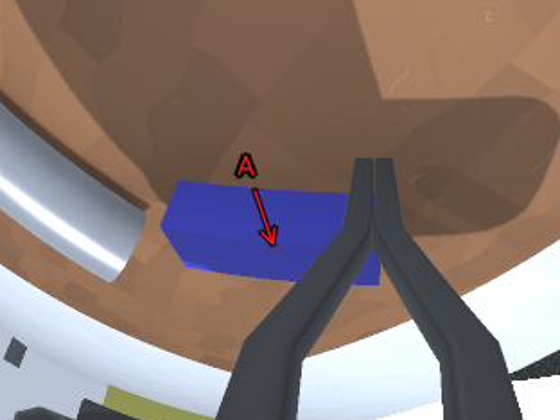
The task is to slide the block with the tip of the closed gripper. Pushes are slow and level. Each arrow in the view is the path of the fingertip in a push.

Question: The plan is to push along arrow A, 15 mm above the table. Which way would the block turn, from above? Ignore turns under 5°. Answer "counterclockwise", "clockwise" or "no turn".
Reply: no turn
